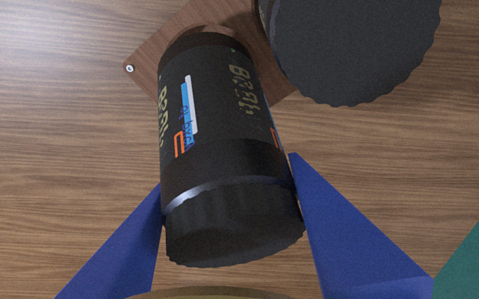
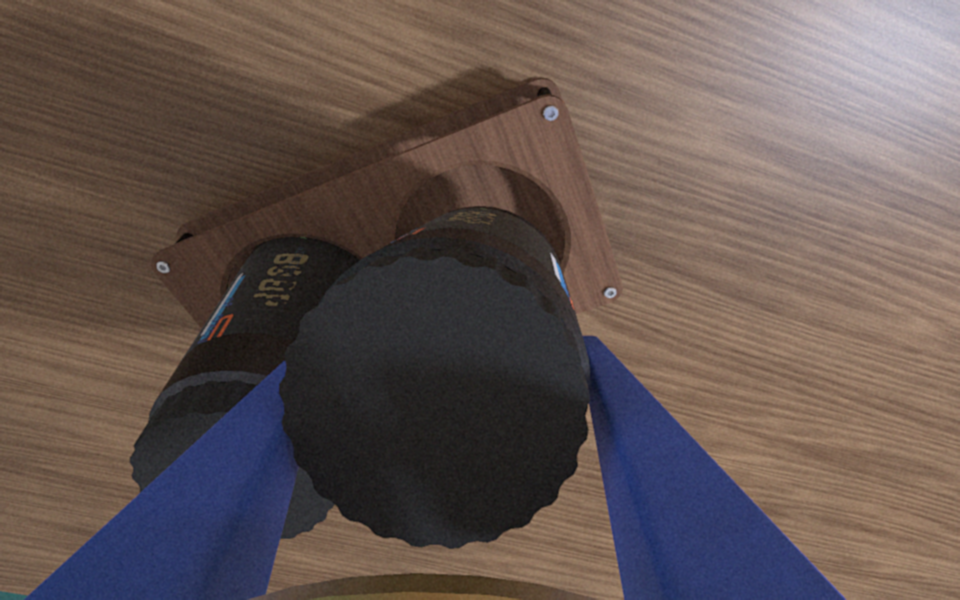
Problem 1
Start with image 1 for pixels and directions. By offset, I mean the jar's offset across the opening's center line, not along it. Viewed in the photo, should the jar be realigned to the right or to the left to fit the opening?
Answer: Right
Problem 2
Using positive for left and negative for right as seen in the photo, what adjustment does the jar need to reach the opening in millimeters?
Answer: -3.9 mm
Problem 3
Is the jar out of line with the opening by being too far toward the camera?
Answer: Yes
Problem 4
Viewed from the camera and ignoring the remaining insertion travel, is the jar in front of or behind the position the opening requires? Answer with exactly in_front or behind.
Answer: in_front
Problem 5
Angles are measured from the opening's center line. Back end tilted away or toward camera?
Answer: away
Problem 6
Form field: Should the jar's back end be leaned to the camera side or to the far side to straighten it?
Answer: The back end should be leaned 16° to the camera side.
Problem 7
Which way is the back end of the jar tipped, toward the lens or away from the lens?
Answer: Away from the lens
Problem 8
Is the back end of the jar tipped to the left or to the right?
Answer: right
